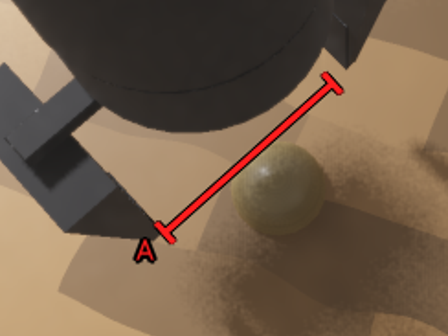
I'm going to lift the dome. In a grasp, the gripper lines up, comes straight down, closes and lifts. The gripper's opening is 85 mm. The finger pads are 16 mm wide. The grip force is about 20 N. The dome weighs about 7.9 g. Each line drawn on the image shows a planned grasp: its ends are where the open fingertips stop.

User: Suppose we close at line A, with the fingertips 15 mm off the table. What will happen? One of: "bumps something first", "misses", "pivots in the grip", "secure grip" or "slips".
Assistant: slips
